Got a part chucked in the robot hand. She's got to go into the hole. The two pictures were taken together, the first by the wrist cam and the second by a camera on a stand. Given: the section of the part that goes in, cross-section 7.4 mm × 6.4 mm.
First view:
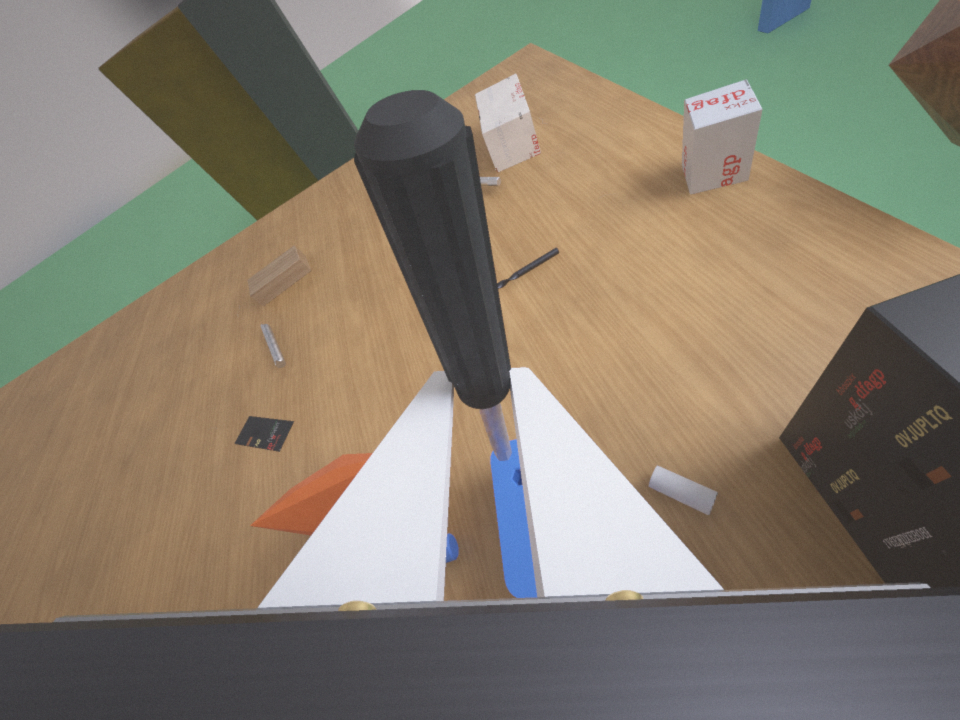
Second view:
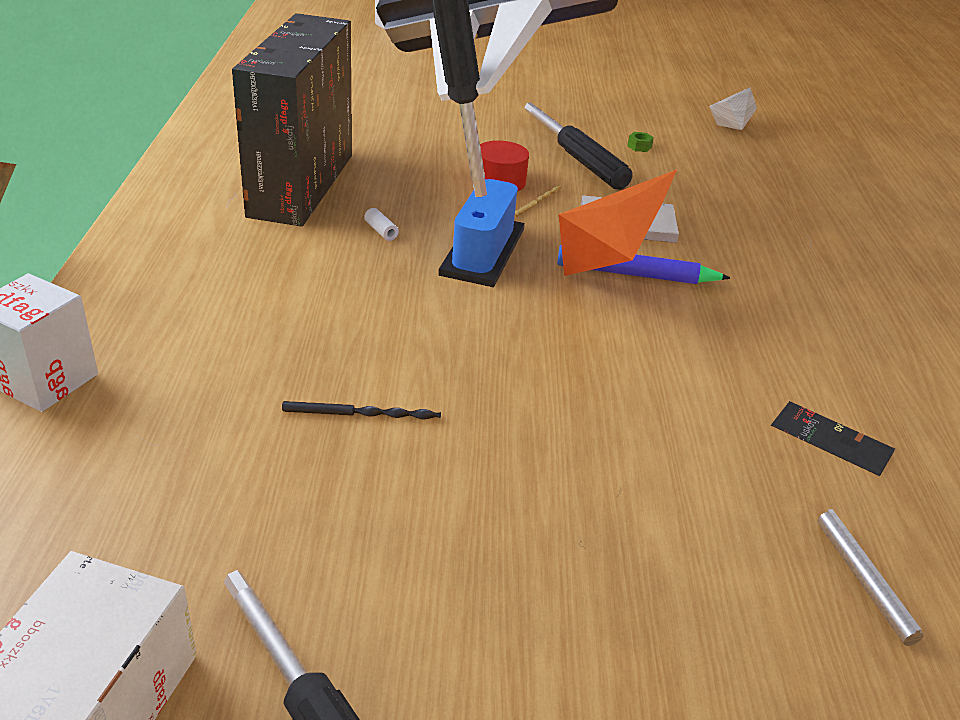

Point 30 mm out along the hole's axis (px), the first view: (497, 455)
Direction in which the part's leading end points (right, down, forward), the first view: [0.16, 0.56, 0.81]

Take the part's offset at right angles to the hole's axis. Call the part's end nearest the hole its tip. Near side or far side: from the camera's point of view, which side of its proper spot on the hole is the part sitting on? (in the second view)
Near side

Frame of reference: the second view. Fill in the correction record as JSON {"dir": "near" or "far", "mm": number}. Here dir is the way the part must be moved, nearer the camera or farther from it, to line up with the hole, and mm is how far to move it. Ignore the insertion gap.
{"dir": "far", "mm": 6.2}

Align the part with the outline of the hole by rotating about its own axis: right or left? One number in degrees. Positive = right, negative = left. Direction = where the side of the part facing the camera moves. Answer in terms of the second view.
5

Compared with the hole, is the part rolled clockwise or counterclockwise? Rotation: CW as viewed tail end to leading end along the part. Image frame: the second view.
Clockwise
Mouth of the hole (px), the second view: (479, 214)

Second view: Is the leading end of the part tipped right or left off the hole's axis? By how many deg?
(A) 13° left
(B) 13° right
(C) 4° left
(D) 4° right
B

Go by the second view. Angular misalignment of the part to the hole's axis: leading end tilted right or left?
Right

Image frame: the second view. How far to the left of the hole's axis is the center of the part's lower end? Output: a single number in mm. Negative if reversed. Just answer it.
-0.3
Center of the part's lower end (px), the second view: (481, 195)
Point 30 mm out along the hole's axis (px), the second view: (482, 165)
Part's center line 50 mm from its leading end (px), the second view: (466, 107)

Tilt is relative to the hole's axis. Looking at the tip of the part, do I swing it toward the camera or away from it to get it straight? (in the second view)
Away

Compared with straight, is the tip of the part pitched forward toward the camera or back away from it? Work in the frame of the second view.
The tip is pitched forward toward the camera.
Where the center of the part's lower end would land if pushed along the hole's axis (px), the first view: (514, 464)
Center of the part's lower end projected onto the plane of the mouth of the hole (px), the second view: (479, 219)
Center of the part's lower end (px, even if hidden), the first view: (503, 453)
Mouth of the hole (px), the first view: (520, 476)

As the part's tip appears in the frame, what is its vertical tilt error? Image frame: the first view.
Tip tilted down

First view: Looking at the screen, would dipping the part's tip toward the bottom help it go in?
No
